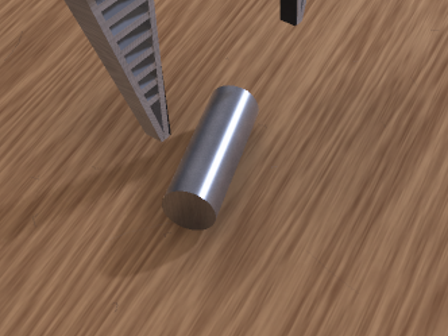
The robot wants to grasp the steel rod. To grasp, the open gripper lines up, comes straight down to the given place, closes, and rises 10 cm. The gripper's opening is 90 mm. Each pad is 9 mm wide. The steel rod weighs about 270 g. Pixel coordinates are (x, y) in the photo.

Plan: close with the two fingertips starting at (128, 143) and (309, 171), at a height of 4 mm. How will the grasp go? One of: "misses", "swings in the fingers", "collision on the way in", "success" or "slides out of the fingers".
success
